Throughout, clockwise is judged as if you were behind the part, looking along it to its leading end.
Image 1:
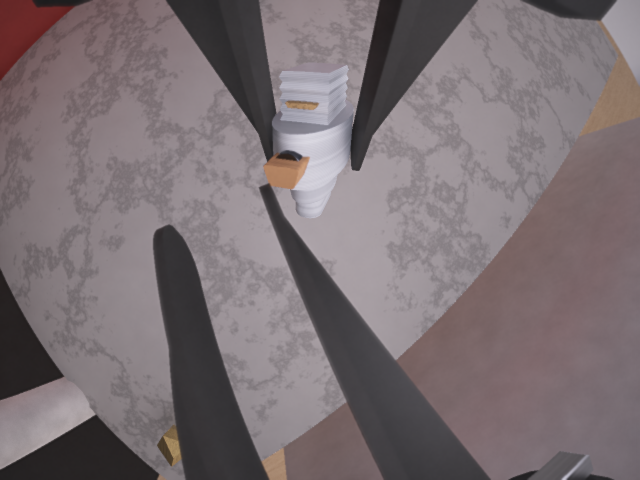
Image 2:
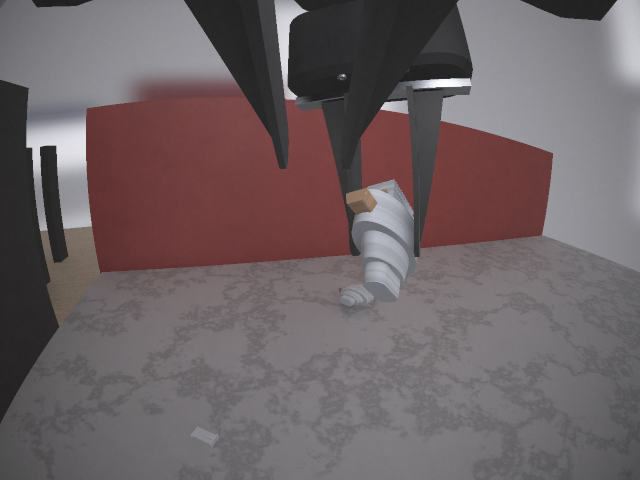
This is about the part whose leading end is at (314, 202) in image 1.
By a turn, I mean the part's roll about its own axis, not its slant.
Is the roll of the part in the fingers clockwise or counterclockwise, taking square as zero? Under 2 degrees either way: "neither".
clockwise

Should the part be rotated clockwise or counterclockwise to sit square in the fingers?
counterclockwise
